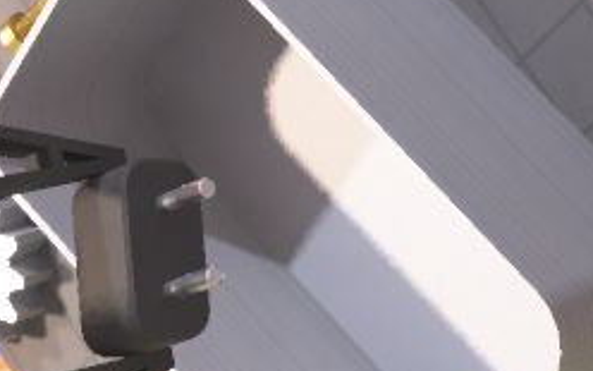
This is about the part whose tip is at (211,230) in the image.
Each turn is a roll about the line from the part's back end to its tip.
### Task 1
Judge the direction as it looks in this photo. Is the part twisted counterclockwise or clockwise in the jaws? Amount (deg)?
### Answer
10° clockwise
